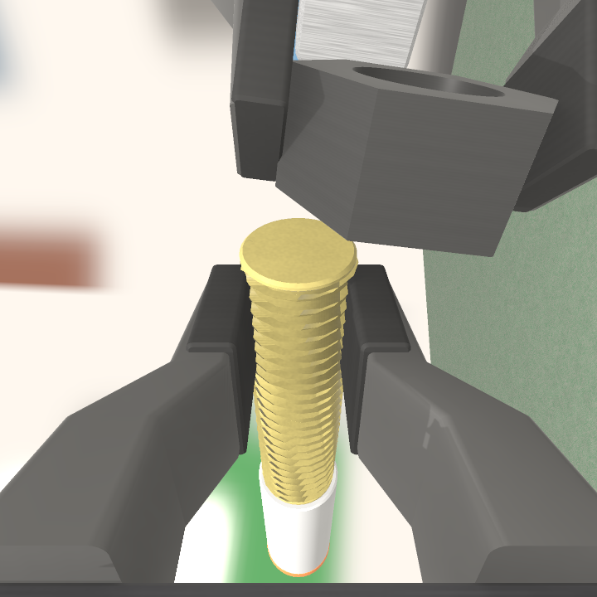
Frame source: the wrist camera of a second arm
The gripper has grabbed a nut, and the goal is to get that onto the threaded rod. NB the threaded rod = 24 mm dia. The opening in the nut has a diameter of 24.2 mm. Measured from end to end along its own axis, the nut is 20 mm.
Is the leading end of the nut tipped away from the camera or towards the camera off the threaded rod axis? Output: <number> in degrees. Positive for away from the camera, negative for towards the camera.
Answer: -10
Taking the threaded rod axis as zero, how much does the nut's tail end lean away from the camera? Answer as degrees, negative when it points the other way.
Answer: 10
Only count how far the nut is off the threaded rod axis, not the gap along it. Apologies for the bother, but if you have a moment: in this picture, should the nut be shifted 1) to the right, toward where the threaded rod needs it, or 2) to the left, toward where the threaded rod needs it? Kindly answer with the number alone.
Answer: 2
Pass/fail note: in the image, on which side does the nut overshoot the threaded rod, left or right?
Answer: Right
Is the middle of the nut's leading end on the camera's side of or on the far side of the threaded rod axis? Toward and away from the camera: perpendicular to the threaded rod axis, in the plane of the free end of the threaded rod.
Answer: far side
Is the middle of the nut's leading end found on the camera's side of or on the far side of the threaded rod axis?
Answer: far side
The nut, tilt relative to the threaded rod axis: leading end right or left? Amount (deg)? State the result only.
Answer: left, 6°
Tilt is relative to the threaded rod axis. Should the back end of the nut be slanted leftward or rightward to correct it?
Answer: It should be slanted leftward.
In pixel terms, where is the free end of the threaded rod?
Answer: (298, 247)
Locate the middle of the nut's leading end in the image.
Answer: (395, 202)
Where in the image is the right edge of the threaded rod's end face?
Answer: (354, 251)
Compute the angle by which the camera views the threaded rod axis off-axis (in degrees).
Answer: 55°
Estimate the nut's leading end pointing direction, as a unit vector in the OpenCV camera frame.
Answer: [-0.13, 0.83, 0.54]
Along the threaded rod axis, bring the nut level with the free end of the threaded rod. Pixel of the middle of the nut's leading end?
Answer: (388, 242)
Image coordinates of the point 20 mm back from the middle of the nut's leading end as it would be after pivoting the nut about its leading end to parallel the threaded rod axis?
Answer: (414, 86)
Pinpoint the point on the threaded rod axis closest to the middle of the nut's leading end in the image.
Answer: (298, 207)
